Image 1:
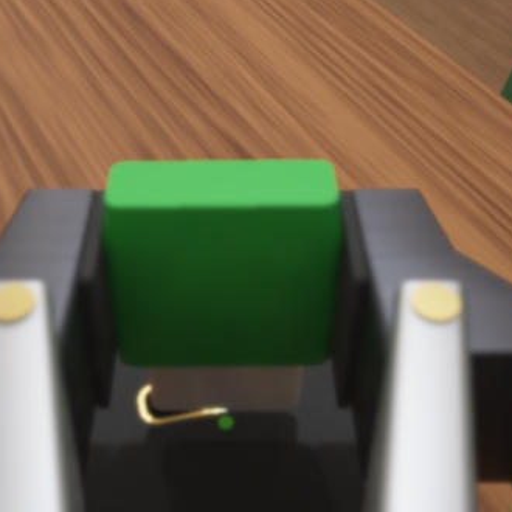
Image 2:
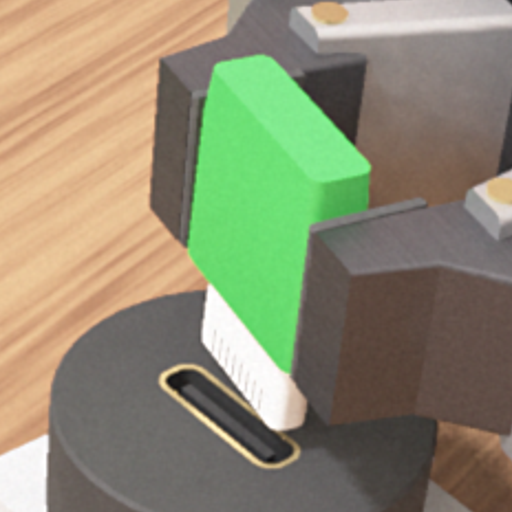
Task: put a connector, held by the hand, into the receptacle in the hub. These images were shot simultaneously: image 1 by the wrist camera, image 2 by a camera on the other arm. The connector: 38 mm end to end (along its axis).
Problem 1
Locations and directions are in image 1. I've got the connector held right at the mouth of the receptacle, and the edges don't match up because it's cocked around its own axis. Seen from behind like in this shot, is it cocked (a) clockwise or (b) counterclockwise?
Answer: a
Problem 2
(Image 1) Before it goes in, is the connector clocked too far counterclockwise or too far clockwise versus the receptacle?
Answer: clockwise
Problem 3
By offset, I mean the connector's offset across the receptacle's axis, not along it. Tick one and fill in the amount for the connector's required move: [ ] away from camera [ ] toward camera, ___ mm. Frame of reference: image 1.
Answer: Away from camera, 3.5 mm
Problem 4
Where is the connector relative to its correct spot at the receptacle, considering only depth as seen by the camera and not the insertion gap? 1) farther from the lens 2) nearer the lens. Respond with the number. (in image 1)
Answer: 2
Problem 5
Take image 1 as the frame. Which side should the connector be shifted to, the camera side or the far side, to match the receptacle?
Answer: The far side, 3.5 mm.
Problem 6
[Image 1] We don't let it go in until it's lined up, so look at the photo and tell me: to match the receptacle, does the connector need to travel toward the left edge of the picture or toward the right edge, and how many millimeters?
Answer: Toward the left edge, 1.2 mm
